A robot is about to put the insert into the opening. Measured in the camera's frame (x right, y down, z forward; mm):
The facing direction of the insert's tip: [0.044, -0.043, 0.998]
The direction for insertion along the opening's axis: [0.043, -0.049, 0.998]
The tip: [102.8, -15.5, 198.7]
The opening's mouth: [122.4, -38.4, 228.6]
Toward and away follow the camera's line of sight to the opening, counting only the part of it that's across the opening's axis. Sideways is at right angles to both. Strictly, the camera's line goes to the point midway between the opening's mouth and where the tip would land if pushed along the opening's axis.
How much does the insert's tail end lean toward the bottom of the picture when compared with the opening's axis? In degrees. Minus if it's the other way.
-0.4

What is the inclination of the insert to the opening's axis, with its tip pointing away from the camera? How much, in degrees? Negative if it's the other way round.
0.0

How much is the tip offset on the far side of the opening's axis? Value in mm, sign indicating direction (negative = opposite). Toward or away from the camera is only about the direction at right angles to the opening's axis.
-21.4

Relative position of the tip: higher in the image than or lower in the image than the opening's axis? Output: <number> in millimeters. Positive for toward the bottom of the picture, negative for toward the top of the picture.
18.3
